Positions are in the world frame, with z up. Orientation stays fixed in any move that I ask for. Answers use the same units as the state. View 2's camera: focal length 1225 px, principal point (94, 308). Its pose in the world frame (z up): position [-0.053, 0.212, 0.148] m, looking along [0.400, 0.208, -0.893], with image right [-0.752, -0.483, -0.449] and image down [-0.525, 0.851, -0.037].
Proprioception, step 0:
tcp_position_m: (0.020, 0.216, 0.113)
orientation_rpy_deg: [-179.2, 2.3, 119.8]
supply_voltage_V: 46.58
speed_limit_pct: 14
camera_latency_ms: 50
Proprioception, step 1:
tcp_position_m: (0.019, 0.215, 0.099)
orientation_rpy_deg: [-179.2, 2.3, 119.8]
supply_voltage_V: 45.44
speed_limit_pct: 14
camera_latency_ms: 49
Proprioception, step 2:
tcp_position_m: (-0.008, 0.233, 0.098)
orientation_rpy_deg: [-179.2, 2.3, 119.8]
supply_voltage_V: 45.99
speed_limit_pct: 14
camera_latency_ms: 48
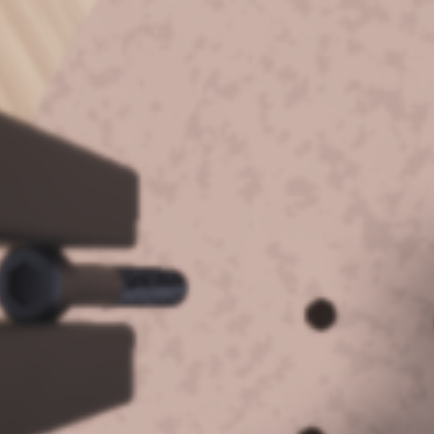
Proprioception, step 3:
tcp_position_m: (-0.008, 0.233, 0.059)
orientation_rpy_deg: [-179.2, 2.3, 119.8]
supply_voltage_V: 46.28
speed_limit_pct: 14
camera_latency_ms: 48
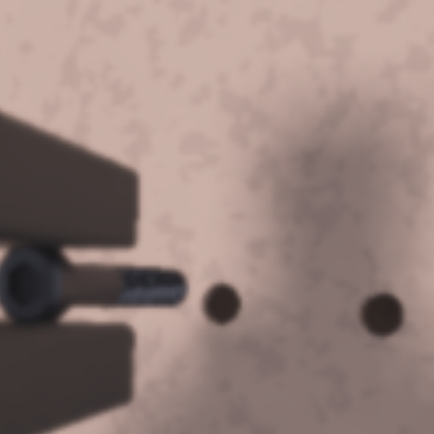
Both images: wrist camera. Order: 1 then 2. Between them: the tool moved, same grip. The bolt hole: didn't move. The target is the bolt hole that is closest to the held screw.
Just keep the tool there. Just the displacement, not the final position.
(0.000, 0.000, 0.000)
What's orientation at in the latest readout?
[-179.2, 2.3, 119.8]
